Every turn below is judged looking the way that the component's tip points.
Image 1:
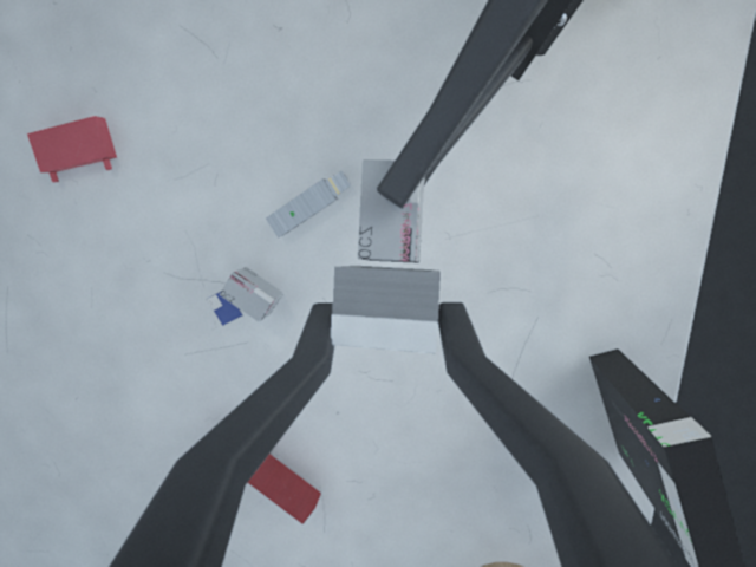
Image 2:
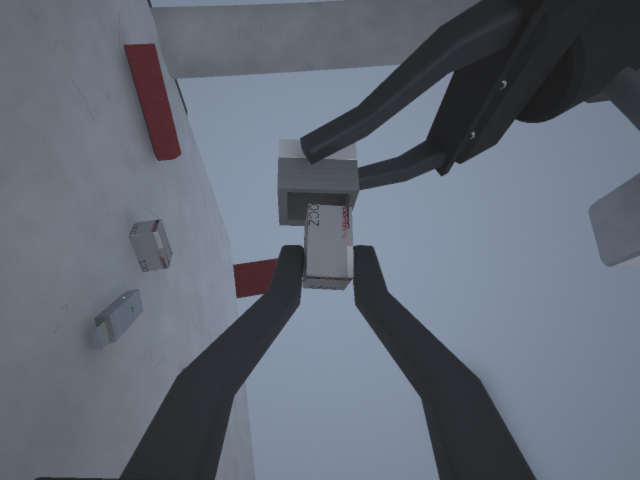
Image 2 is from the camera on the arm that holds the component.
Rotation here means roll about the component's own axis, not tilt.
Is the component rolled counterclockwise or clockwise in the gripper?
clockwise
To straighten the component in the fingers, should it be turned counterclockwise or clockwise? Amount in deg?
counterclockwise, 9 degrees
